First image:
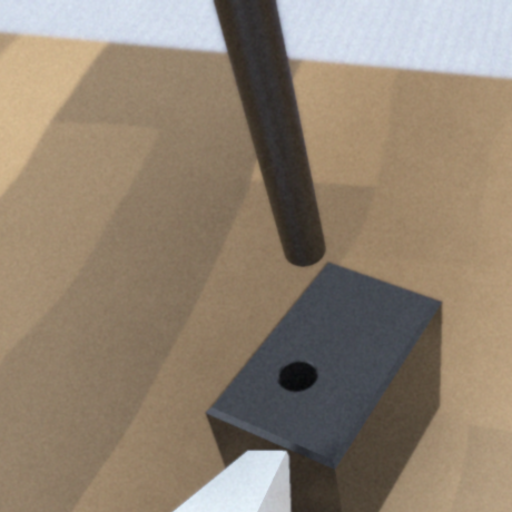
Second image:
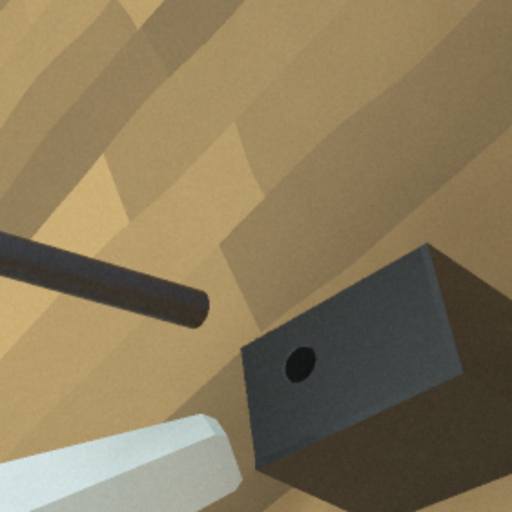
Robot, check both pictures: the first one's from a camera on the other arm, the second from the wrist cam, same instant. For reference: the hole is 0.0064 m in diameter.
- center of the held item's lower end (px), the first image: (305, 250)
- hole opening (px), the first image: (297, 375)
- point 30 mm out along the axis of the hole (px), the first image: (271, 241)
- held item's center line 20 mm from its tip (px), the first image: (281, 152)
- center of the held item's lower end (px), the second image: (198, 310)
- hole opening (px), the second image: (299, 363)
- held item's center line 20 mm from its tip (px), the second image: (84, 277)
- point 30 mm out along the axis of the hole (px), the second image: (169, 294)
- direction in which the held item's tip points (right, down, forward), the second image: [0.87, 0.25, 0.41]
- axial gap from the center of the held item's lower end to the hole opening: 27.2 mm
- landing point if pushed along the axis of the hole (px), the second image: (316, 373)
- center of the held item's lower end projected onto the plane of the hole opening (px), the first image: (323, 369)
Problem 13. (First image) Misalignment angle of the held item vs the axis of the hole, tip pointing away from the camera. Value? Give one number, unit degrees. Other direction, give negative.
+11
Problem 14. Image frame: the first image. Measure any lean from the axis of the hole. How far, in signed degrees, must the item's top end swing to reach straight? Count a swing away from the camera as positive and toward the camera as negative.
+11°
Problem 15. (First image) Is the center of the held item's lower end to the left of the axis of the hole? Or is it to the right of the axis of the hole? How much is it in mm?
4.4 mm right
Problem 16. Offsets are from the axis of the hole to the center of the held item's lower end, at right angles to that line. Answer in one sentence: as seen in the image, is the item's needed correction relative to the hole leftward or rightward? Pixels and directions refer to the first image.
Its needed correction is leftward.
